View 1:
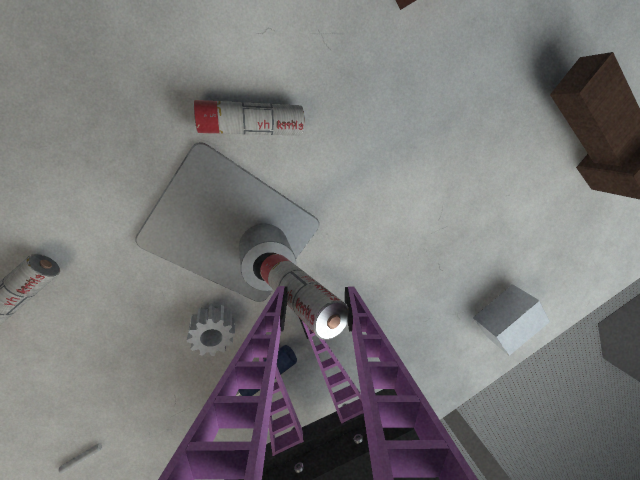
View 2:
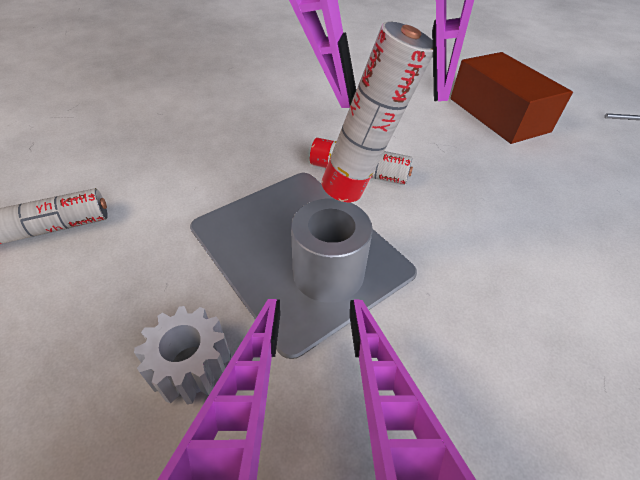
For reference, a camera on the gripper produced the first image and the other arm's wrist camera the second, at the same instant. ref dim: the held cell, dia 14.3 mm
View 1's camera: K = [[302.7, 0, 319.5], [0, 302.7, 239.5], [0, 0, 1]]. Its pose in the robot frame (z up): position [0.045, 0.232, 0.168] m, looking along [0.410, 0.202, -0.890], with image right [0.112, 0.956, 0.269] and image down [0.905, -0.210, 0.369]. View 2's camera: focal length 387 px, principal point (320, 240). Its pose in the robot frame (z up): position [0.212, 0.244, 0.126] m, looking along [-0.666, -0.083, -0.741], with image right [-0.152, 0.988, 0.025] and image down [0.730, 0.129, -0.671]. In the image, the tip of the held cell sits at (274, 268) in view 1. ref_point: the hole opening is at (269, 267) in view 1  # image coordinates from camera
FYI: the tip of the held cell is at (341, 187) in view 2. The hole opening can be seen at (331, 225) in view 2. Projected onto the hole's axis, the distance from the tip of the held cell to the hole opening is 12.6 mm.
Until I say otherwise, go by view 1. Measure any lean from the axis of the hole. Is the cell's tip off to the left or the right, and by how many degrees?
The left, 15.3°
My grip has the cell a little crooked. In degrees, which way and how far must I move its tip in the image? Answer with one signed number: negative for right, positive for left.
-15.3°
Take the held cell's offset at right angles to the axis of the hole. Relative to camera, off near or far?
Near
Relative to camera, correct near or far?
Far
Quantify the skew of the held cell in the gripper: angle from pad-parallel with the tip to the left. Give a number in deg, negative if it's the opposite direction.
29.2
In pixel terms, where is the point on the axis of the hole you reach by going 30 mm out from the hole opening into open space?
(277, 299)
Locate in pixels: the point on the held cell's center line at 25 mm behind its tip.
(298, 290)
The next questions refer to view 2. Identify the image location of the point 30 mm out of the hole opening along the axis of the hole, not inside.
(336, 152)
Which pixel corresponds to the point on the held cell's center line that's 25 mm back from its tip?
(370, 123)
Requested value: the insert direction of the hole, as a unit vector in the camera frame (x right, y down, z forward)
[-0.02, 0.67, 0.74]
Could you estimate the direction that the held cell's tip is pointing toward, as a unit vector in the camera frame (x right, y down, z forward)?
[-0.29, 0.64, 0.71]
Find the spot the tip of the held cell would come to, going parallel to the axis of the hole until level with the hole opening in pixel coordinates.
(339, 215)
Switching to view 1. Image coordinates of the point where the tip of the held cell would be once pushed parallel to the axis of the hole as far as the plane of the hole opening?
(271, 257)
